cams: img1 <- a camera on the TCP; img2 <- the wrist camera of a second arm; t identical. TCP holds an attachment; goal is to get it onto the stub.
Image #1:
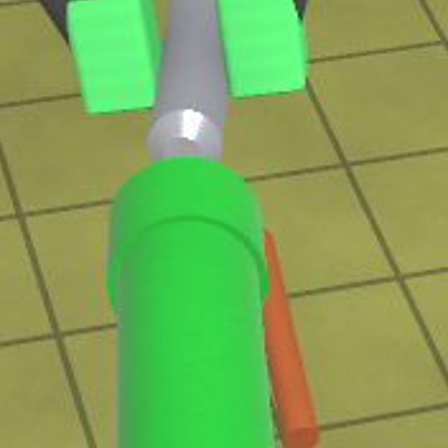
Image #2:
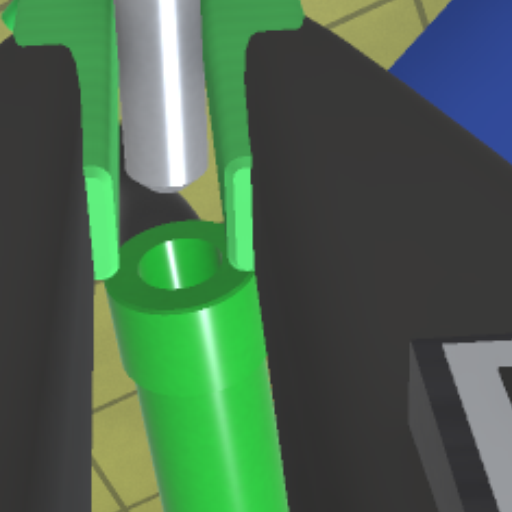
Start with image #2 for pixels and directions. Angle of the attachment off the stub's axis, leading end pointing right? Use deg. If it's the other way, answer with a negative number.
-6
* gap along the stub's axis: 9 mm
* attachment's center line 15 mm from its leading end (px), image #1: [189, 329]
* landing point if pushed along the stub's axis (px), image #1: [192, 166]
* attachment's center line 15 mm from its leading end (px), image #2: [205, 395]
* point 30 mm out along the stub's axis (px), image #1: [154, 367]
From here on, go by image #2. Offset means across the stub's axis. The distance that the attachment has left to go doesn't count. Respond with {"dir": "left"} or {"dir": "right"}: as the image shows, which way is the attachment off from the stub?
{"dir": "right"}
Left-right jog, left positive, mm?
1 mm
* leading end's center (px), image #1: [184, 225]
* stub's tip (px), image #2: [167, 181]
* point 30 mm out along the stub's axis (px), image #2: [184, 451]
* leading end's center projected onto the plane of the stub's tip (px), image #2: [174, 173]
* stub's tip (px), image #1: [183, 155]
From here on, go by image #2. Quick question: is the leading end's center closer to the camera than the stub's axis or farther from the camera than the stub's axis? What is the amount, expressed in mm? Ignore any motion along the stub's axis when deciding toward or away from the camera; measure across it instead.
1 mm farther
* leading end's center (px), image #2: [180, 263]
